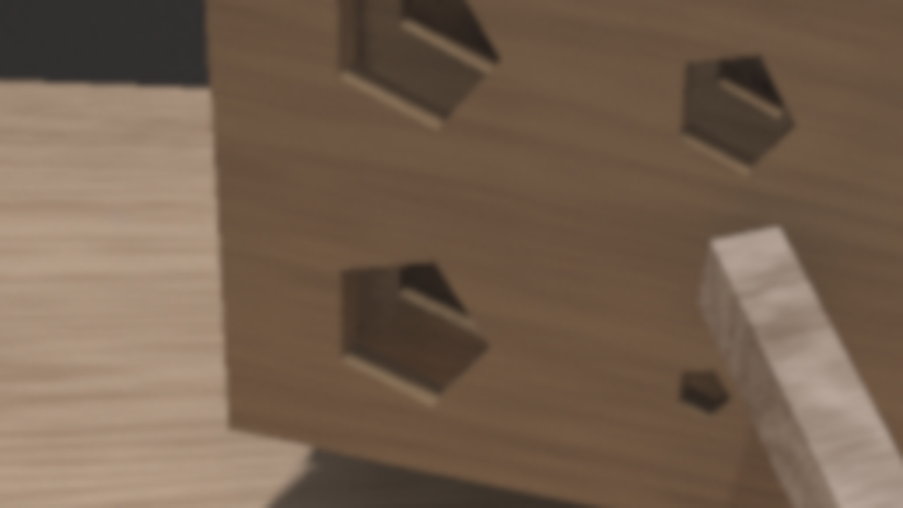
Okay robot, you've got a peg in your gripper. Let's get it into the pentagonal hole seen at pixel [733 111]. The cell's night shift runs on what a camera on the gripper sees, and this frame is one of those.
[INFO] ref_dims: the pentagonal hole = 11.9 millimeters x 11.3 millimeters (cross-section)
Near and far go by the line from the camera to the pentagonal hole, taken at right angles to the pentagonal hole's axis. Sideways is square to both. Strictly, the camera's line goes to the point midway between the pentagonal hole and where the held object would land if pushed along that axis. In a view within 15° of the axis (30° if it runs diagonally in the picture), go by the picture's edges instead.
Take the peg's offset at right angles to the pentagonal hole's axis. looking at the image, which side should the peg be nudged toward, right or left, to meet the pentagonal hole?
left

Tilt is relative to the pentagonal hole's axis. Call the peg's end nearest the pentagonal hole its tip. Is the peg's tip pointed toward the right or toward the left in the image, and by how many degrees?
Toward the left, 29°

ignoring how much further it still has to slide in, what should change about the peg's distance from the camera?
make it closer

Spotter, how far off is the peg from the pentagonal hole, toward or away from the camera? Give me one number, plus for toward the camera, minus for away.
-12.6 mm

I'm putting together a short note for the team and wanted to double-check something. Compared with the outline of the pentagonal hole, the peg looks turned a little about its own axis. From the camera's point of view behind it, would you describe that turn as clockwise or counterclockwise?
Clockwise
